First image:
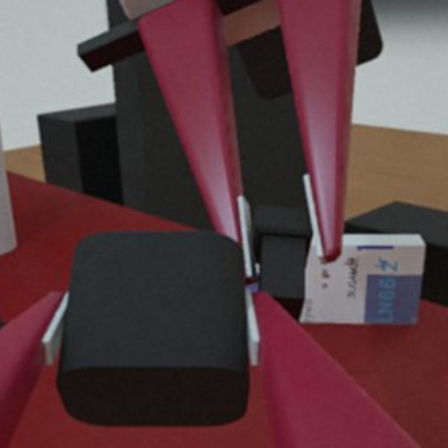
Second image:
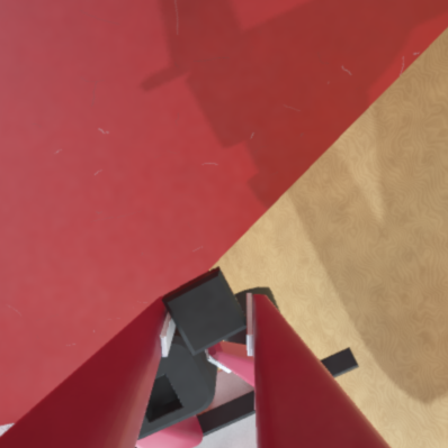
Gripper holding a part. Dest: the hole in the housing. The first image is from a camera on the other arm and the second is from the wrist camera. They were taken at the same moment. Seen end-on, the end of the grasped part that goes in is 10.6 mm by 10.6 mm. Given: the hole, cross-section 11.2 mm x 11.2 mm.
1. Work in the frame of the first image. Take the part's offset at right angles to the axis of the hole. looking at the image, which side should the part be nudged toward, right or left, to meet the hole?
left

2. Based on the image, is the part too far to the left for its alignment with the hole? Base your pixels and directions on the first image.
No

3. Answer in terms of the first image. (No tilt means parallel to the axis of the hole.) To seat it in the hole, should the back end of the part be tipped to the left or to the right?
left

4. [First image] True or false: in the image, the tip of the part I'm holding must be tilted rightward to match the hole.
True

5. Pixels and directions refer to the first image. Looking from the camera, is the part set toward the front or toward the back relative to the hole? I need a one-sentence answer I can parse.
It is set toward the back.

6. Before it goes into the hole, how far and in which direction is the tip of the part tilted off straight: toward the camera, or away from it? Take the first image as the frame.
2° toward the camera

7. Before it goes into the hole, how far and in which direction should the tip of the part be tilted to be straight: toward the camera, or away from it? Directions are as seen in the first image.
2° away from the camera
